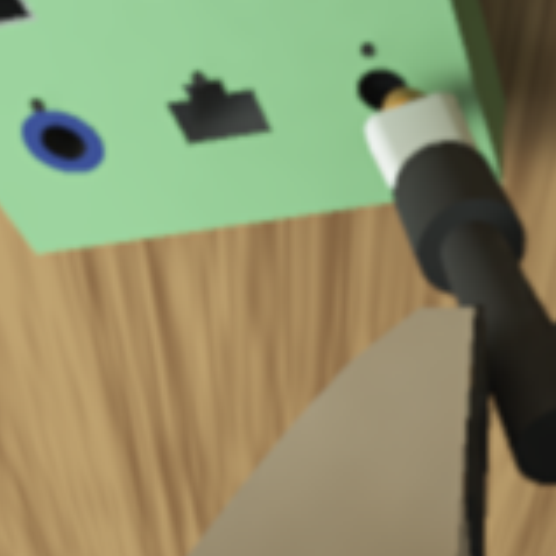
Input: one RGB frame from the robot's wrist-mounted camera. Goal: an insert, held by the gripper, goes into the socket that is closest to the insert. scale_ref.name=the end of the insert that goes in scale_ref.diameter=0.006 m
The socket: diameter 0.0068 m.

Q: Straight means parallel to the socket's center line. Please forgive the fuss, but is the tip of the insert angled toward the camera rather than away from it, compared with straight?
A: No
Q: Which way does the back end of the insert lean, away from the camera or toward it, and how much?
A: Toward the camera, 15 degrees.
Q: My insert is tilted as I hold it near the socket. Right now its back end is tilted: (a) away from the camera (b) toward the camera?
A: b
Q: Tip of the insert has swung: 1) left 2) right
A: 1
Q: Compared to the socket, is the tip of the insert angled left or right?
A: Left.
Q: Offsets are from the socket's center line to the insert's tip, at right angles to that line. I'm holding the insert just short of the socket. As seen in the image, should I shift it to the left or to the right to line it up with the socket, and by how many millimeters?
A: To the left, 3.2 mm
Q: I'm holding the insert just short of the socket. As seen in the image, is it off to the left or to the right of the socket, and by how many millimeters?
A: To the right, 3.2 mm
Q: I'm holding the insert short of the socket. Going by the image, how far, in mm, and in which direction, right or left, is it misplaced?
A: 3.2 mm, right
